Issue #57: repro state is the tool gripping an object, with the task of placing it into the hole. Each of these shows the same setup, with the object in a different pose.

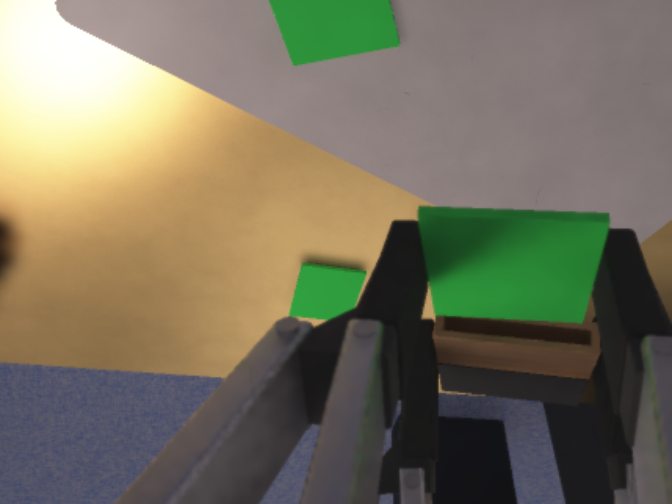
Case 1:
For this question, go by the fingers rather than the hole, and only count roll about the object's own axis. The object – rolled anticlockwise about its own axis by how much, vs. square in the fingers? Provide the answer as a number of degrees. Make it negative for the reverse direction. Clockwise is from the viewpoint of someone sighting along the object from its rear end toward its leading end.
0

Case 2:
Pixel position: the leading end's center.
(507, 315)

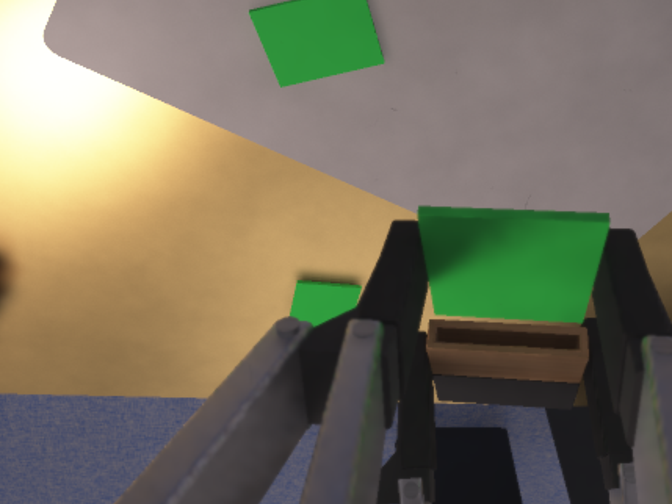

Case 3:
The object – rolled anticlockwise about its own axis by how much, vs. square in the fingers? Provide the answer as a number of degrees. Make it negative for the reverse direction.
0

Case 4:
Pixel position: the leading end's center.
(507, 315)

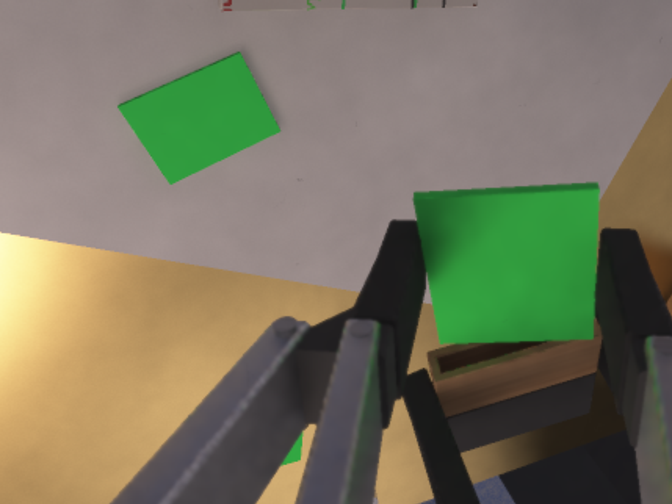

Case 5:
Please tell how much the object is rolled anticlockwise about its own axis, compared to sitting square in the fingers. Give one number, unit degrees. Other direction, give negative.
3

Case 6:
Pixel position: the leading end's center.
(515, 338)

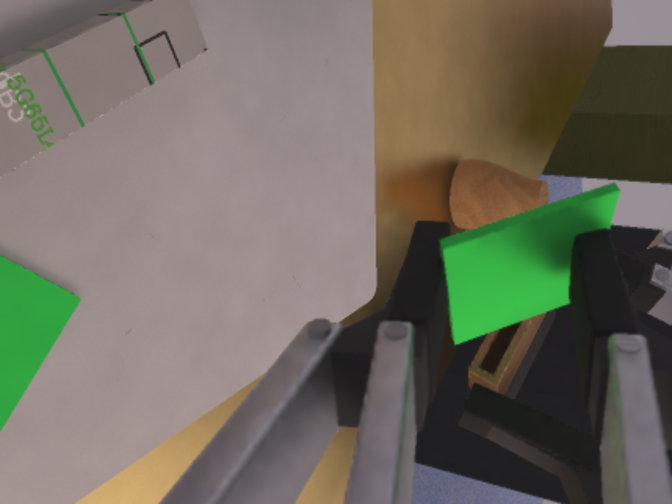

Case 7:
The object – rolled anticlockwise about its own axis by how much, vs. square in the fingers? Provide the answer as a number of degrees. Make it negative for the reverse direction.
24

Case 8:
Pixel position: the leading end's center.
(522, 315)

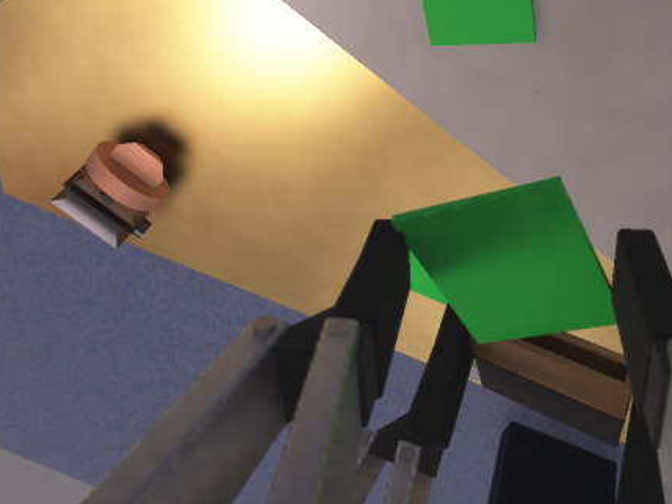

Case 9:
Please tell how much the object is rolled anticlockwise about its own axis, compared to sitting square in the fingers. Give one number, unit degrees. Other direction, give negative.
-2

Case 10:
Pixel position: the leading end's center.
(549, 330)

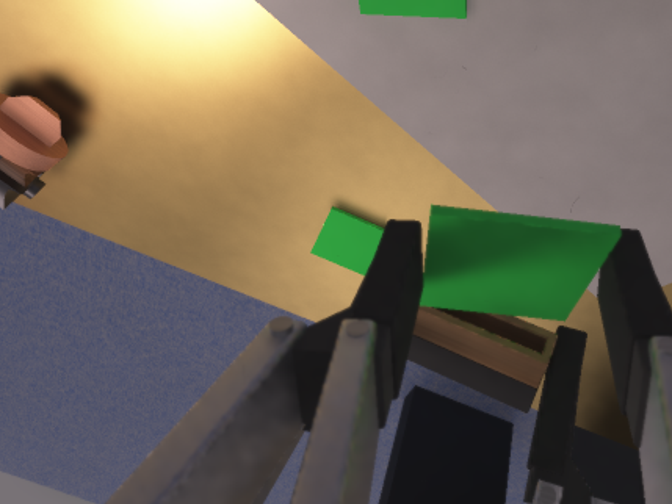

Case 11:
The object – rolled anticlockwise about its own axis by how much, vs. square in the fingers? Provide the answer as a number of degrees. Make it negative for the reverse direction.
0

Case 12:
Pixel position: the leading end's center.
(492, 309)

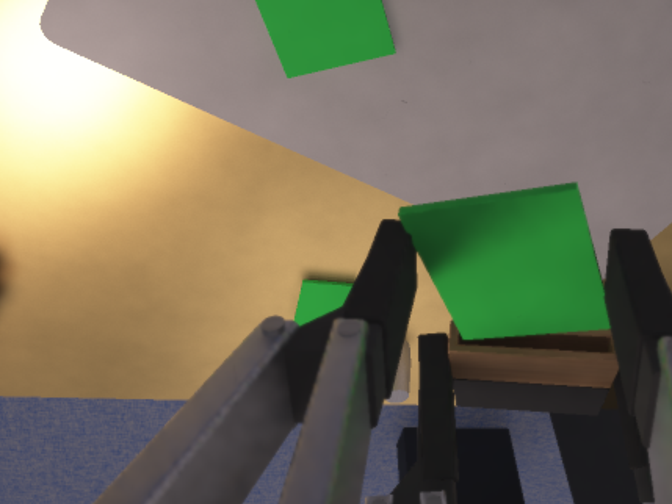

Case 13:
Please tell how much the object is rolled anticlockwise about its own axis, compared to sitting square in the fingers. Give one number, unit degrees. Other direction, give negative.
-1

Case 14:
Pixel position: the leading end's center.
(536, 330)

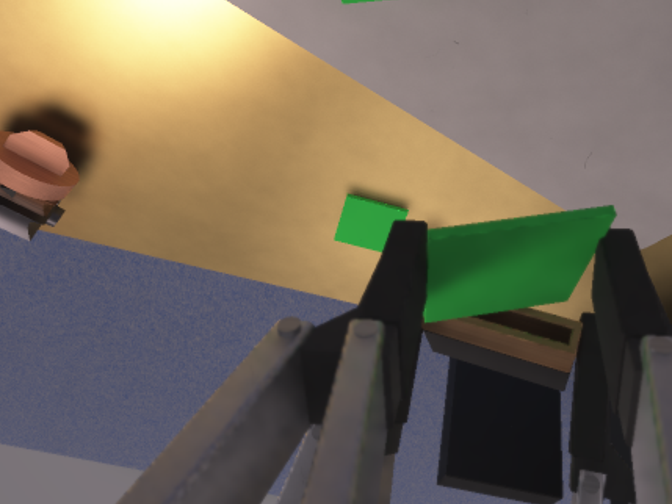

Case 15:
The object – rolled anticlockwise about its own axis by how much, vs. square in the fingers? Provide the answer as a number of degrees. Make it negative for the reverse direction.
14

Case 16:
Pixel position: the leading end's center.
(496, 307)
